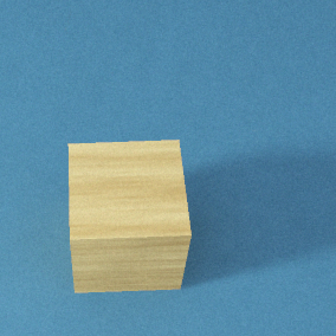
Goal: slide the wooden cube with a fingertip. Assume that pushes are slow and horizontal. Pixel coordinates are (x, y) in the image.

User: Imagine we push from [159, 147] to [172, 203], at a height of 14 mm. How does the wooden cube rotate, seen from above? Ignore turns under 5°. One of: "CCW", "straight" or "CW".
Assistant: CW
